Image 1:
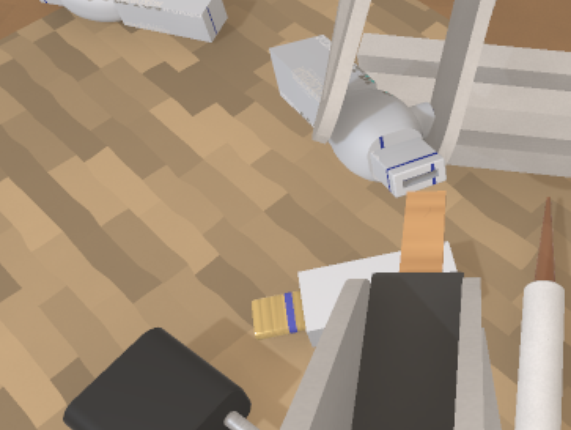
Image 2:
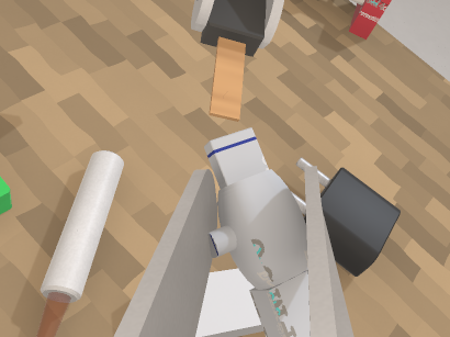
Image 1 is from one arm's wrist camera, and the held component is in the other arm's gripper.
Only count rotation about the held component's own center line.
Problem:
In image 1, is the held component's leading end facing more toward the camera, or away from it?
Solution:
toward
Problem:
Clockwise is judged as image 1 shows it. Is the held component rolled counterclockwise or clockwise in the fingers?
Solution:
counterclockwise
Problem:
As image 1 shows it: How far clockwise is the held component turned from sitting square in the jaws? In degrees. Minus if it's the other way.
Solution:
-29.4
